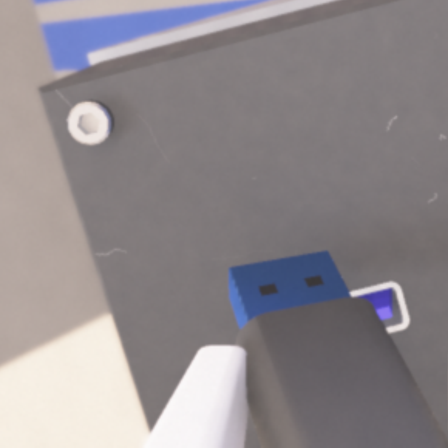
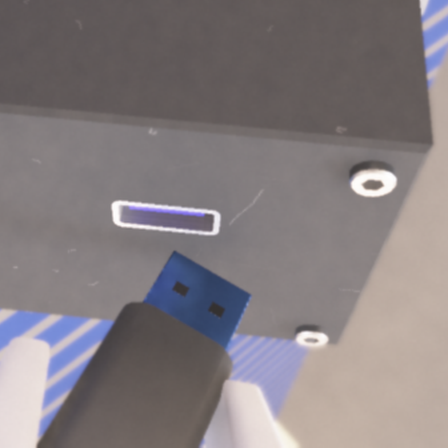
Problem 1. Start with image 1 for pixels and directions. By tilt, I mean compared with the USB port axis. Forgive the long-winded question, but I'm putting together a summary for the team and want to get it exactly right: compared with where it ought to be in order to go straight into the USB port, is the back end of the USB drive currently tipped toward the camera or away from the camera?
Away

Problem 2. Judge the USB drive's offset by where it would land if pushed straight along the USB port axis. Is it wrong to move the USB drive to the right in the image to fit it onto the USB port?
No

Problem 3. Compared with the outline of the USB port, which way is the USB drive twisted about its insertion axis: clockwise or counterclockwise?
It's twisted clockwise.

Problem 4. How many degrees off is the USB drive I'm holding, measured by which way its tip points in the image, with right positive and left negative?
-24°

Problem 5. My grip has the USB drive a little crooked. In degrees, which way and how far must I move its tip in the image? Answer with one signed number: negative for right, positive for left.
-24°

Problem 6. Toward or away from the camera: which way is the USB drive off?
Toward the camera
